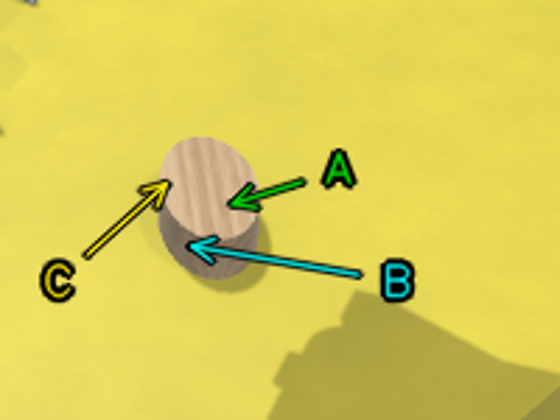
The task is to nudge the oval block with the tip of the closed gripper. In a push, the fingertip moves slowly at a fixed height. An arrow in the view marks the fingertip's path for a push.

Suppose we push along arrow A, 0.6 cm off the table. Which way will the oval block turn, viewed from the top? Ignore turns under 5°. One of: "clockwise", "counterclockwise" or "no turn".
no turn
